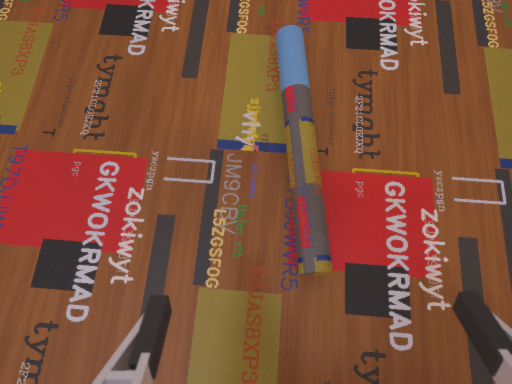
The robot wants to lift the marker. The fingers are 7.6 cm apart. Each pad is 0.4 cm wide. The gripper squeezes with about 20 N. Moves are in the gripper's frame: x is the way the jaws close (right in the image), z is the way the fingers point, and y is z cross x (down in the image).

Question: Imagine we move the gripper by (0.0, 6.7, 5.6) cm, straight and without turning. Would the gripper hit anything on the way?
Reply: Yes

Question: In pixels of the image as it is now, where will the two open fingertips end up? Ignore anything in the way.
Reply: (212, 307) and (365, 306)

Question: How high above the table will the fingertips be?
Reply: -0.5 cm
